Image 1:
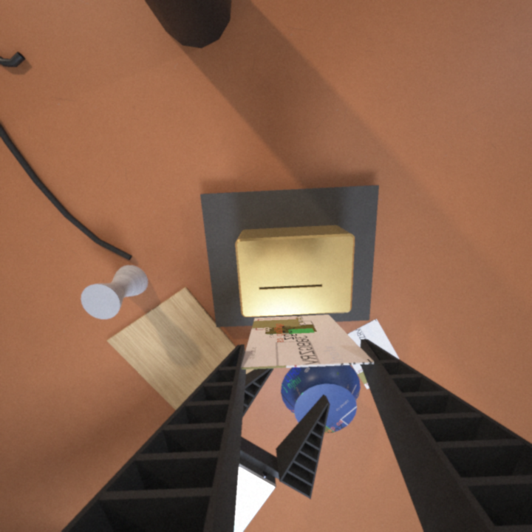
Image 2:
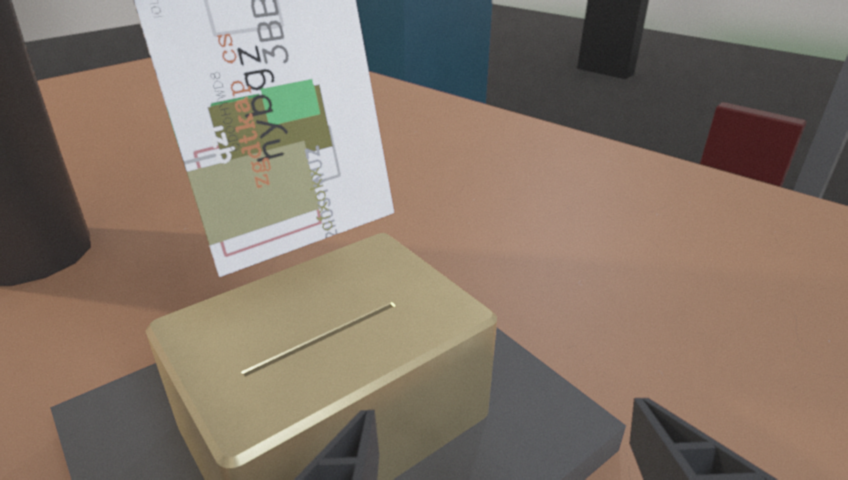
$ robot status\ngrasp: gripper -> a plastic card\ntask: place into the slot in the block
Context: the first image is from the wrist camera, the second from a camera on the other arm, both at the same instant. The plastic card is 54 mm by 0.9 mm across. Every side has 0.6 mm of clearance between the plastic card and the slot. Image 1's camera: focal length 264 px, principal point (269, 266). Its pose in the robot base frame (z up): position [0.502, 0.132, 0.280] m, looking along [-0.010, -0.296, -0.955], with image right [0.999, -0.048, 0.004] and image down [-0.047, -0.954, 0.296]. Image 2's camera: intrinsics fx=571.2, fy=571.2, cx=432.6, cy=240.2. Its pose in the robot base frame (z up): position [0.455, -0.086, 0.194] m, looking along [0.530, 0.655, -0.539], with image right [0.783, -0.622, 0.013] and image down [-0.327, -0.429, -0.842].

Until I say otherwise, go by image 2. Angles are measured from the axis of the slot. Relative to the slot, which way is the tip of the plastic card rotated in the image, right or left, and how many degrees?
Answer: Right, 6 degrees
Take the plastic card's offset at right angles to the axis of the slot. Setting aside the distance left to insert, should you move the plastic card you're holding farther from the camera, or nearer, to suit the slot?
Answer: Farther
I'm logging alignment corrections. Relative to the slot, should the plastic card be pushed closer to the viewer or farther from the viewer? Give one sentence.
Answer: It should be pushed farther from the viewer.
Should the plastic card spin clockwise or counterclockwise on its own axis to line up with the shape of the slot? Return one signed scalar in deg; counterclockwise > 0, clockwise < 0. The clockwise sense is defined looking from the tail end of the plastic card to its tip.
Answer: 0
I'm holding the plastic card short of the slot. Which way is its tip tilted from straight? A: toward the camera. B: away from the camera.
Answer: A
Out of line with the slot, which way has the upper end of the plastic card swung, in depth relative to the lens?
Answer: Away from the lens
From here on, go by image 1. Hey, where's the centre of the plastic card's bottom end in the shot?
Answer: (291, 316)
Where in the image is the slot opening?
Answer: (290, 287)
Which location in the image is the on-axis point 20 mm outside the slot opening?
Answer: (292, 296)
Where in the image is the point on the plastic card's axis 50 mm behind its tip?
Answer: (298, 338)
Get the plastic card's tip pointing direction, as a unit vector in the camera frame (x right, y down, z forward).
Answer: [0.01, -0.04, 1.00]
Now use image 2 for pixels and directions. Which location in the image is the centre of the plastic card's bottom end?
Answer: (314, 241)
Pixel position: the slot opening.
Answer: (324, 336)
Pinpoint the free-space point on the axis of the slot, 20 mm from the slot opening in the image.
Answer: (318, 288)
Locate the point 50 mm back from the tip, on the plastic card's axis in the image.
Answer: (269, 56)
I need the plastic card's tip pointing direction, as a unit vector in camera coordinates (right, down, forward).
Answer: [0.15, 0.92, 0.35]
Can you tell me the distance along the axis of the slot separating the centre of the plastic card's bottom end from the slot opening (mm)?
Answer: 42 mm
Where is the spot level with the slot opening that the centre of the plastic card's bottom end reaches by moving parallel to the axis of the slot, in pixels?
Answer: (326, 351)
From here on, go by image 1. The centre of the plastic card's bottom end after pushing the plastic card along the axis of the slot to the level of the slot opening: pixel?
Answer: (287, 294)
